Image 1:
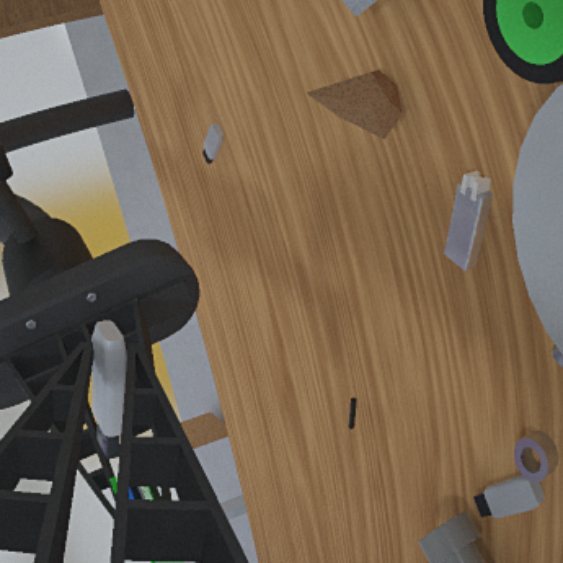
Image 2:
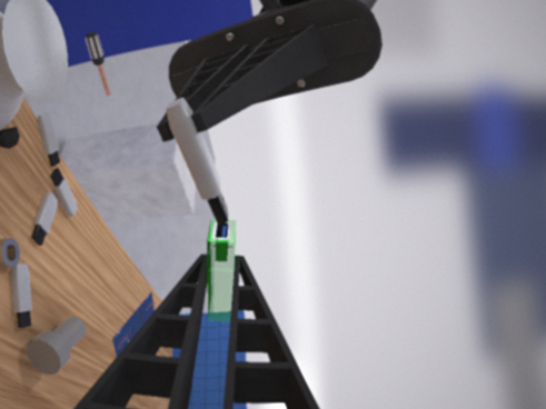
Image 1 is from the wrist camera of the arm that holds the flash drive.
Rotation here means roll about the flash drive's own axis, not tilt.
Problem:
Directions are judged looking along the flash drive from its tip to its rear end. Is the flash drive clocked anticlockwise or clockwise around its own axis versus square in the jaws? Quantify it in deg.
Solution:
clockwise, 22°
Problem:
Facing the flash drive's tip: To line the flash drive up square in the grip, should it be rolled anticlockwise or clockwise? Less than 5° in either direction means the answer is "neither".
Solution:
anticlockwise
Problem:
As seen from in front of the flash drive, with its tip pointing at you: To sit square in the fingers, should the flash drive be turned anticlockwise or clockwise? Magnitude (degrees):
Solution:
anticlockwise, 22°
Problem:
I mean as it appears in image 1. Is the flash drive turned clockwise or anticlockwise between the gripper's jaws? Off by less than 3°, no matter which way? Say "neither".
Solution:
anticlockwise
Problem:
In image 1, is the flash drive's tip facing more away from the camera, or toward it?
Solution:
away
